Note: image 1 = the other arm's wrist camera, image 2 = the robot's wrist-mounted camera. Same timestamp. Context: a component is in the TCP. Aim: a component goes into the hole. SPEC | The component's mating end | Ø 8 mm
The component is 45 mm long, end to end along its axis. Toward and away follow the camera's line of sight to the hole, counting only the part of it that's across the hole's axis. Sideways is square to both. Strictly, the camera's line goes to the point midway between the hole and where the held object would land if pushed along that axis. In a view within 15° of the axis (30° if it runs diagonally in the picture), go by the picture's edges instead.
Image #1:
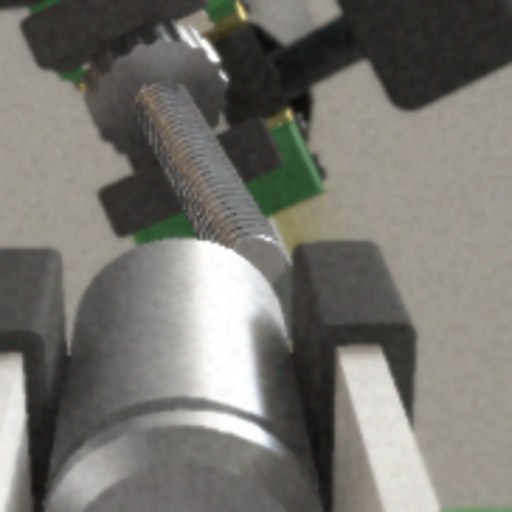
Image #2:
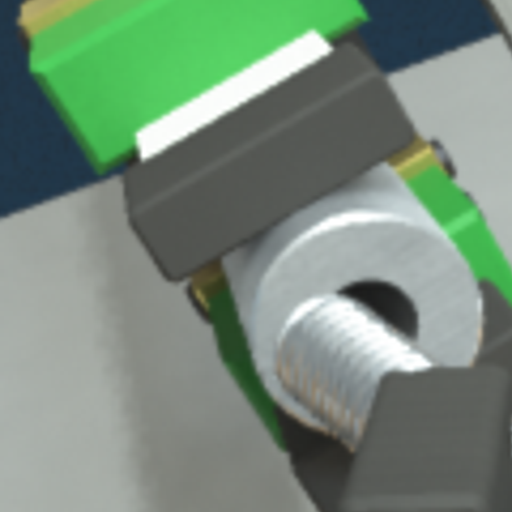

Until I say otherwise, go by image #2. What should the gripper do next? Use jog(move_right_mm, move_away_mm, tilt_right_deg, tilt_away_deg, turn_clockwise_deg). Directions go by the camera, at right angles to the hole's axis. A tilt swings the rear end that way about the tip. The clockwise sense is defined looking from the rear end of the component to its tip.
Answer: jog(3.7, 7.9, -15, -14, 0)
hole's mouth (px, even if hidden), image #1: (178, 333)
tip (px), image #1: (252, 267)
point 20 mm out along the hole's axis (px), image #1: (176, 247)
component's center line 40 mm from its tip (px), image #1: (157, 94)
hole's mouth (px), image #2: (369, 327)
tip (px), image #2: (321, 346)
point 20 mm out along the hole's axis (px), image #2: (414, 412)
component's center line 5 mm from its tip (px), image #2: (356, 374)
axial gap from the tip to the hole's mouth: 21.0 mm
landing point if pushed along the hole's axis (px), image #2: (286, 265)
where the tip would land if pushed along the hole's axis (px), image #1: (268, 360)
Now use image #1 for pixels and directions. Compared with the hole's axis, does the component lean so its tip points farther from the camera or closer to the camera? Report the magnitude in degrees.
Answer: farther, 15°
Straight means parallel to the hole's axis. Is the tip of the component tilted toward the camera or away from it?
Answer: away
